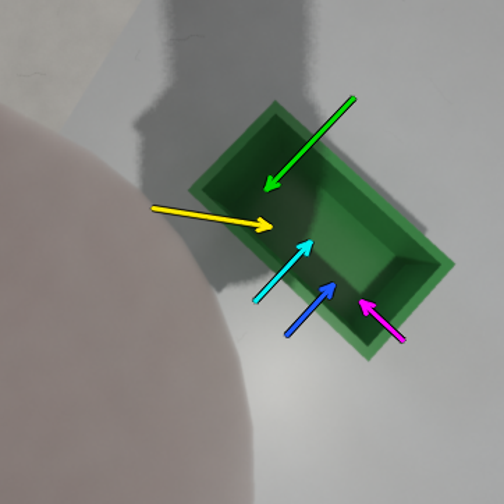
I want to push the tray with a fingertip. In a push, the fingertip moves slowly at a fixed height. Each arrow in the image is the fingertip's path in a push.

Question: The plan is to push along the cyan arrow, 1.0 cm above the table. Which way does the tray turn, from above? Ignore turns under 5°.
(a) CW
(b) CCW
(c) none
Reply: c
